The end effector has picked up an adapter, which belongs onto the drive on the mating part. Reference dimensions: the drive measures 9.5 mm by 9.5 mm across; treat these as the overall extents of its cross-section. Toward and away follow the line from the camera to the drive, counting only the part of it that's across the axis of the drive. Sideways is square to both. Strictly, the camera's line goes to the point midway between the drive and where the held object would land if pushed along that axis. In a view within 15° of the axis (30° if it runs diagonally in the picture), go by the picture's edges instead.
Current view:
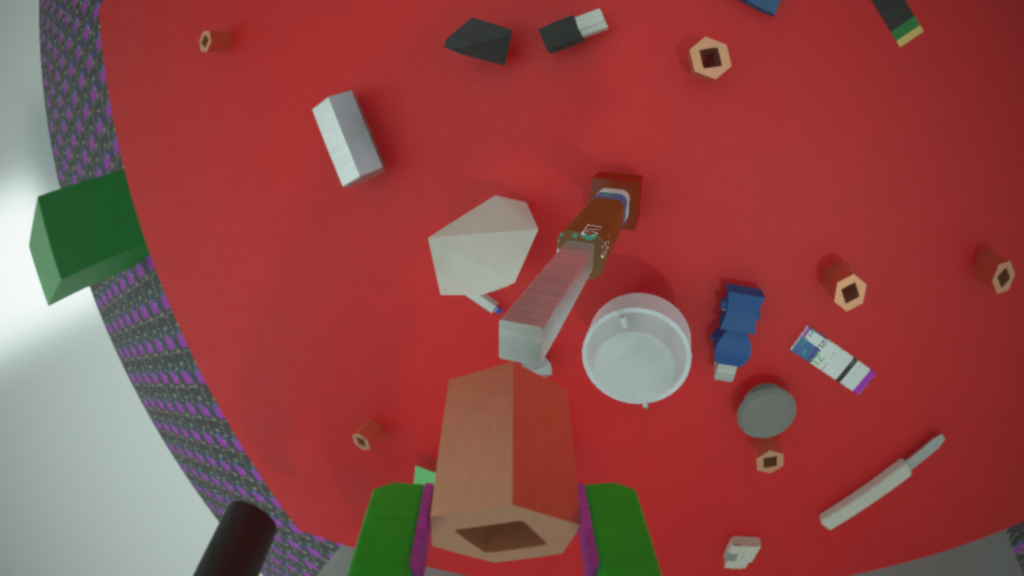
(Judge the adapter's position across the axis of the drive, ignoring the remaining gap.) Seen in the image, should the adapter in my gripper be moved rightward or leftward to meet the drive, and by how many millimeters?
Leftward, 4 mm
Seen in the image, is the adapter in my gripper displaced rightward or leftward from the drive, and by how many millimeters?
Rightward, 4 mm
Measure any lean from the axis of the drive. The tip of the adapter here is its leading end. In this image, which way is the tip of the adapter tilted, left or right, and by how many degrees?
Left, 23 degrees
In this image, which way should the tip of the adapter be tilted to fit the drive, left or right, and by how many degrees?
Right, 23 degrees
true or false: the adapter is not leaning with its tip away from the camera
true
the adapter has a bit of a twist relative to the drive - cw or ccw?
ccw
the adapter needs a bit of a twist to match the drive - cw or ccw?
cw
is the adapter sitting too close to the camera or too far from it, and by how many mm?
too close to the camera, 2 mm
